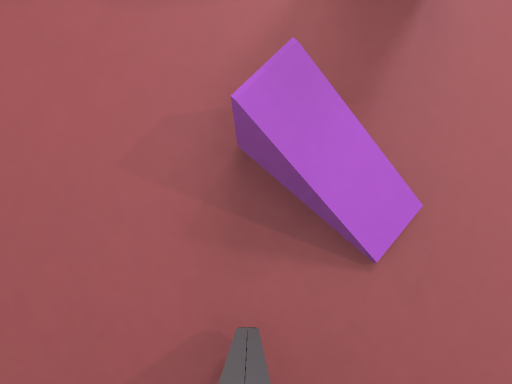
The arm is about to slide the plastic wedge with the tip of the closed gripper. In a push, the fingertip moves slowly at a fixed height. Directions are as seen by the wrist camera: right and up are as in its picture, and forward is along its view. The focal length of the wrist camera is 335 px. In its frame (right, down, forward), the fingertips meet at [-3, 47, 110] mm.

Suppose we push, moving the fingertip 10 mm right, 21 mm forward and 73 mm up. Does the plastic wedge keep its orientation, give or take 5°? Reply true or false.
false

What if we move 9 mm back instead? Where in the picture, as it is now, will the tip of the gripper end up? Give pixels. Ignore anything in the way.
[247, 349]

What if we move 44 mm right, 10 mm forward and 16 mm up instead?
[370, 279]

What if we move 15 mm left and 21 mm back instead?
[189, 370]
